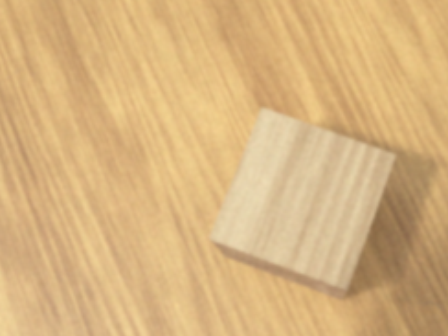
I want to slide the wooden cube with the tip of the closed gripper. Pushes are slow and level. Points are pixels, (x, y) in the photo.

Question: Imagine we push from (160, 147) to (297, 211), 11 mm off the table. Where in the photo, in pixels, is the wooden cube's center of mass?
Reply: (304, 209)

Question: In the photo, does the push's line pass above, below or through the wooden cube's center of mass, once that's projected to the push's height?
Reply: Through it

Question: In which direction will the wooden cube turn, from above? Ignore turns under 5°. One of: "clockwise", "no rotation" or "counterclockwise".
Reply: no rotation
